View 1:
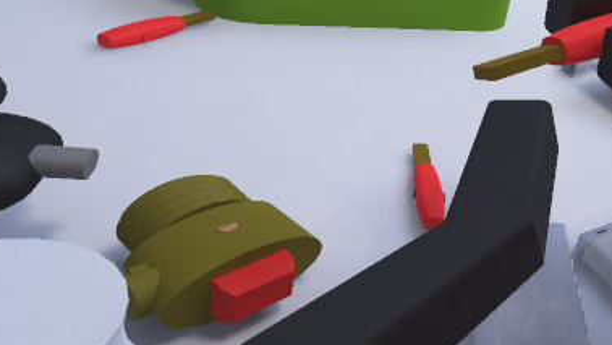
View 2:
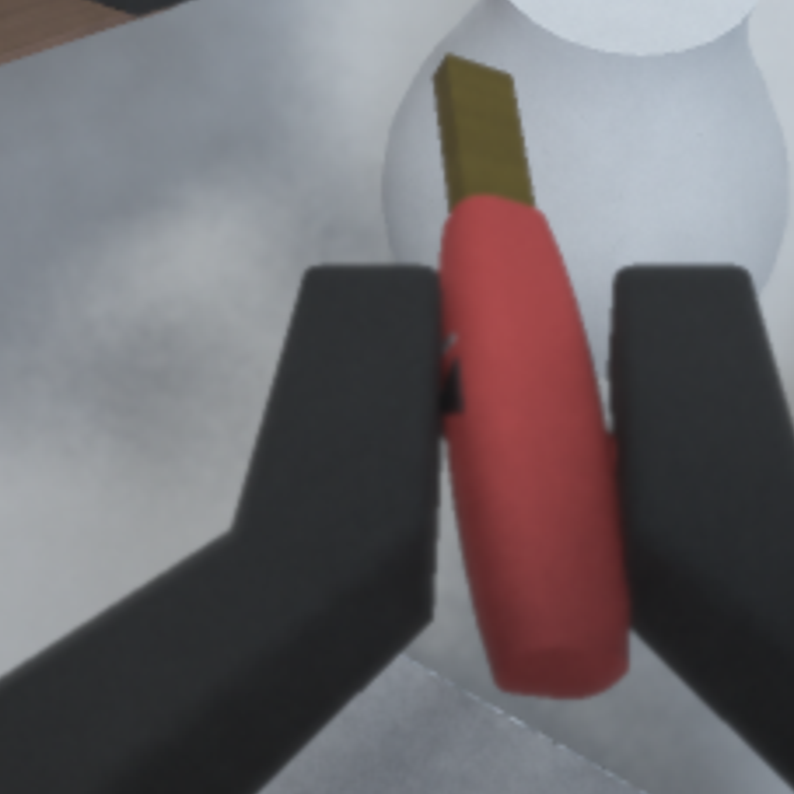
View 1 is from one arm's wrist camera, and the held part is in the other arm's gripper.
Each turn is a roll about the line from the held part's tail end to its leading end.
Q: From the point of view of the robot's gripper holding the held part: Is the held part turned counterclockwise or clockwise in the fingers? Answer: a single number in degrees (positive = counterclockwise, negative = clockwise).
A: -29
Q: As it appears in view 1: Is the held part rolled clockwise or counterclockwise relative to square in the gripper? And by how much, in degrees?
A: 29° counterclockwise
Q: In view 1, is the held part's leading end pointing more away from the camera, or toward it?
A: toward
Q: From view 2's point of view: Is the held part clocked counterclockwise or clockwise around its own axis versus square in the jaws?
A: clockwise
